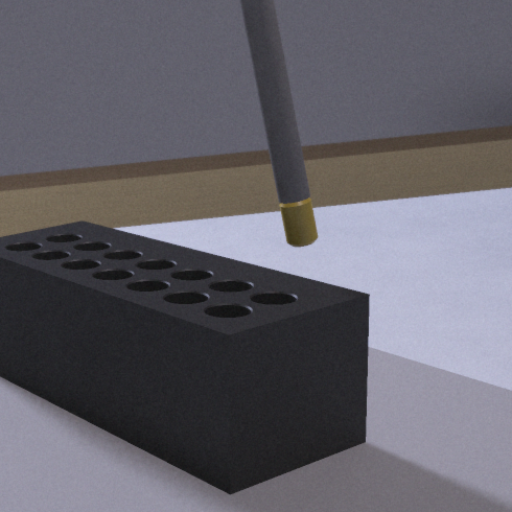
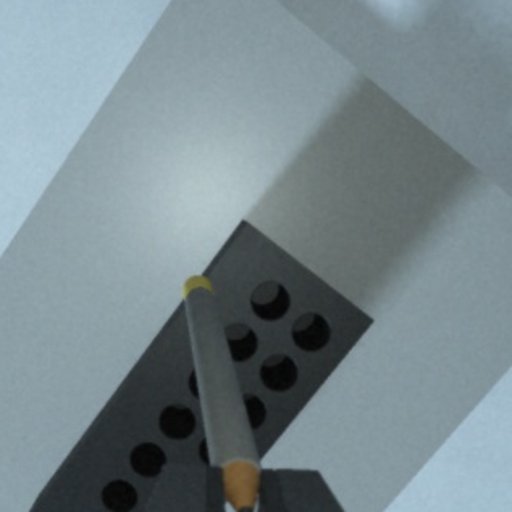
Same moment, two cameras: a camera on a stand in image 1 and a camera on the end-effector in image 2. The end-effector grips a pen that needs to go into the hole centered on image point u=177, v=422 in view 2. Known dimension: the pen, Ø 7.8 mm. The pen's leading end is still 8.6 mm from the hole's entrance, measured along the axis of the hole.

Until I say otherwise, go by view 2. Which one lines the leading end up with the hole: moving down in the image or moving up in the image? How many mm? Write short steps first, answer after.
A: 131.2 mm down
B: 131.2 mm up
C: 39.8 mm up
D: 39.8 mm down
Leading end at (197, 288), hole at (177, 422)
Gap along the axis ≈ 8.6 mm
Pushed straight in, it lands at (197, 285)
Its miss has a component of 136.8 px up in the image
Scale that way ≈ 3.44 px/mm
Offset = 136.8 / 3.44 = 39.8 mm
Answer: D

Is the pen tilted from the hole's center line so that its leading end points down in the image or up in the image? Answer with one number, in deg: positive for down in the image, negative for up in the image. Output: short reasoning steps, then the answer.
Leading end at (197, 288)
50 mm back along its center line: (211, 353)
If it were straight, that would be at (194, 313)
The difference has a component of 40.9 px down in the image
At about 4.66 px/mm, that's 40.9 / 4.66 = 8.8 mm
Its back end leans asin(8.8 / 50) = 10° that way, so its leading end points up in the image
Answer: -10

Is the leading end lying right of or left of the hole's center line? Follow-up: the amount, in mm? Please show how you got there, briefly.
Leading end at (197, 288), hole at (177, 422)
Gap along the axis ≈ 8.6 mm
Pushed straight in, it lands at (197, 285)
Its miss has a component of 20.1 px right
Scale that way ≈ 3.49 px/mm
Offset = 20.1 / 3.49 = 5.8 mm
Answer: 5.8 mm right

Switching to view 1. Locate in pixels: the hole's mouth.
(155, 264)

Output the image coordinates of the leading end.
(303, 243)

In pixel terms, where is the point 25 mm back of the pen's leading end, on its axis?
(284, 148)

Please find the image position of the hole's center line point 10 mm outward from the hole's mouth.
(154, 228)

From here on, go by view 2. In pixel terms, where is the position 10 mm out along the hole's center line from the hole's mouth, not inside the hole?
(176, 431)

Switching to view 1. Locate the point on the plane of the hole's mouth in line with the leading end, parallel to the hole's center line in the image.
(302, 275)

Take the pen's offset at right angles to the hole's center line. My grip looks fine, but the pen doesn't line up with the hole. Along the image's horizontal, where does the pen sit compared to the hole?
To the right of it.
